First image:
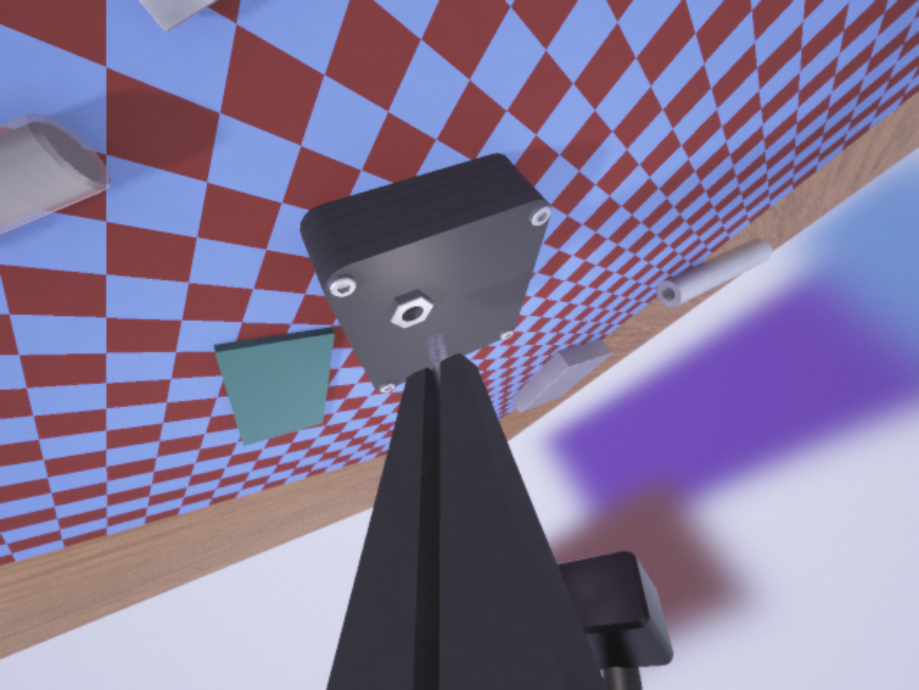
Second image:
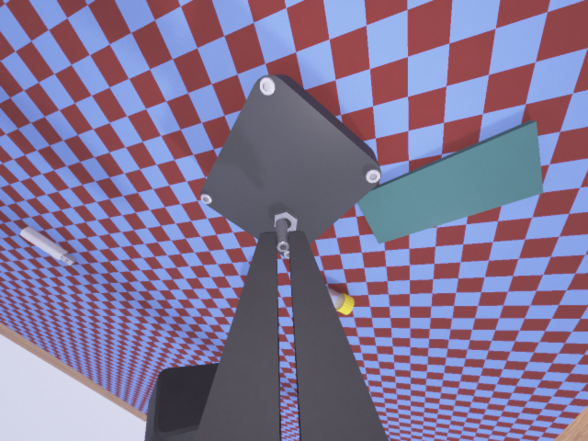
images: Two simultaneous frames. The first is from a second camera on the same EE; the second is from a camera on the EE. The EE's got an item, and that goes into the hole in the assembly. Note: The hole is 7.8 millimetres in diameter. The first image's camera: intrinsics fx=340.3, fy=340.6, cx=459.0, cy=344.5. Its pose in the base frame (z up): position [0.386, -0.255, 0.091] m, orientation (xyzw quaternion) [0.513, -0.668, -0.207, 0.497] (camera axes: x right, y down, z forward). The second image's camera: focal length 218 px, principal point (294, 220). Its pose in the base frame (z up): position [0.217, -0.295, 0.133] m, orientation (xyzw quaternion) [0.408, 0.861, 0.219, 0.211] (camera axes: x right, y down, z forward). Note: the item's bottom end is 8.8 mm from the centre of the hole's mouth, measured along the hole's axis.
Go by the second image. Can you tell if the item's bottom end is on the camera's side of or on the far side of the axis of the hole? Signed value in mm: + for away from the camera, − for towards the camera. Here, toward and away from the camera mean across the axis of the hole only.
-5.7
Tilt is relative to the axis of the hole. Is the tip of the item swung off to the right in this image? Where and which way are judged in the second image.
No.
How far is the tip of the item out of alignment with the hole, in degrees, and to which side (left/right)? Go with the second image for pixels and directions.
15 degrees, left
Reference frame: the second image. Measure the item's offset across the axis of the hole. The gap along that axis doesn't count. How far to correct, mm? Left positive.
-2.1 mm
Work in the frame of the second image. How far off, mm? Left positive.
2.1 mm
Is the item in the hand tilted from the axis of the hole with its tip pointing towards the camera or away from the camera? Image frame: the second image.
away
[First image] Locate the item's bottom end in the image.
(434, 337)
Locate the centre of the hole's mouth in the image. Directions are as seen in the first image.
(412, 313)
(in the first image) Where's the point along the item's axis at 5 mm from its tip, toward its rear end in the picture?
(438, 351)
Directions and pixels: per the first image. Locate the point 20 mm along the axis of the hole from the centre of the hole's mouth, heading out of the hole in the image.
(438, 363)
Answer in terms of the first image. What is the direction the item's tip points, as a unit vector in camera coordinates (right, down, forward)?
[-0.23, -0.92, 0.31]
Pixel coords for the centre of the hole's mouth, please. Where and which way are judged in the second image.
(285, 223)
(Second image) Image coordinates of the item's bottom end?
(281, 223)
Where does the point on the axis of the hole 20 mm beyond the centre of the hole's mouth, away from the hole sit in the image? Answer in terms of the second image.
(276, 244)
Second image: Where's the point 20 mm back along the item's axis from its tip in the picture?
(283, 247)
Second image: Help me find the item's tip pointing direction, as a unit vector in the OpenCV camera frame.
[-0.10, -0.55, 0.83]
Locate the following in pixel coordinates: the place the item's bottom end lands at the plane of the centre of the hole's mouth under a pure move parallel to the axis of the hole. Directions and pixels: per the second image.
(284, 214)
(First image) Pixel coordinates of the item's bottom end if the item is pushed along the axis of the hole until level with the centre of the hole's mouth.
(424, 317)
